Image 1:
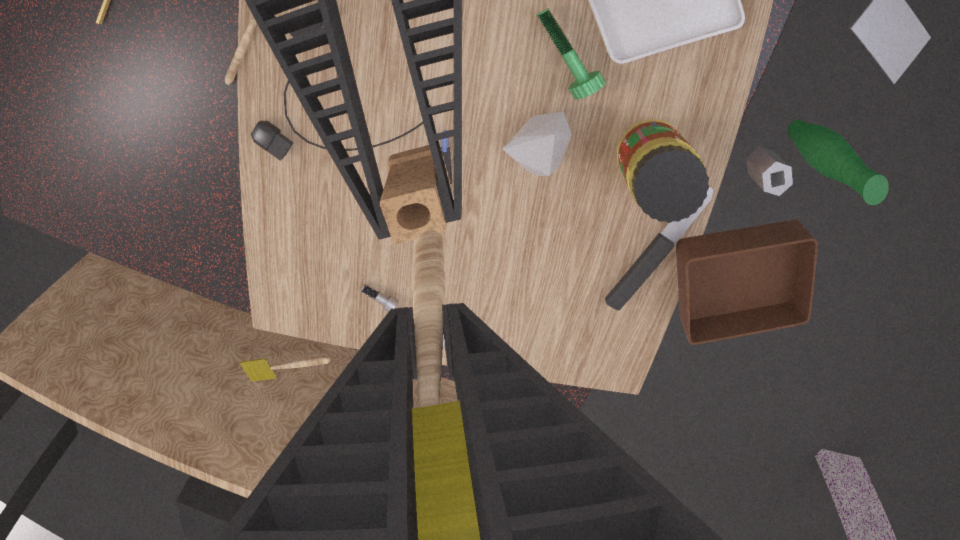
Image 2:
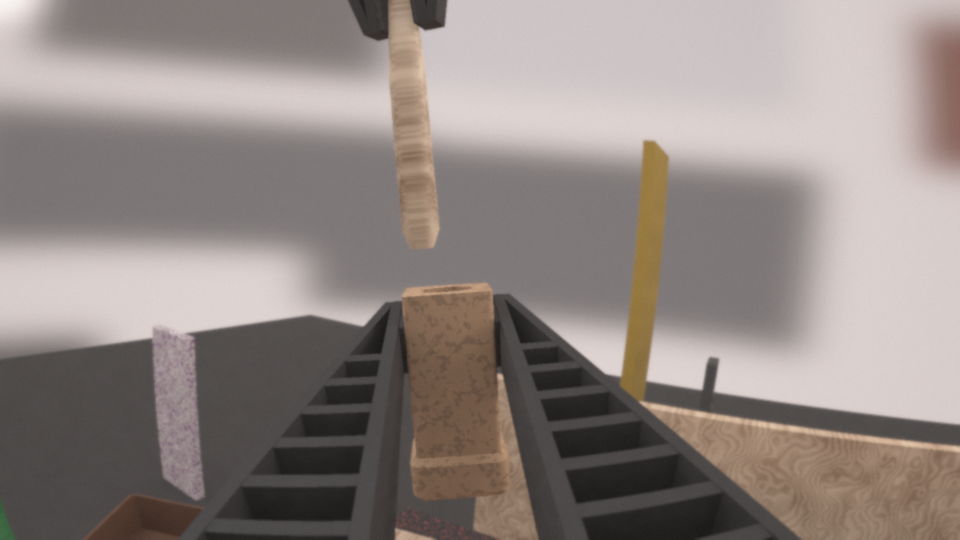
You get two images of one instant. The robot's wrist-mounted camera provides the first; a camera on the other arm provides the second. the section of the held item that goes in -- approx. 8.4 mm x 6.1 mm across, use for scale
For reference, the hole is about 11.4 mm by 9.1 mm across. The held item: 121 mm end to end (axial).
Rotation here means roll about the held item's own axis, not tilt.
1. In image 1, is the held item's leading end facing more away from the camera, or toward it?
Away
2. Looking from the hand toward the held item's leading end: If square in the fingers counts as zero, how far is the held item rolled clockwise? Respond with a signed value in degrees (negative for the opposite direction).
-9
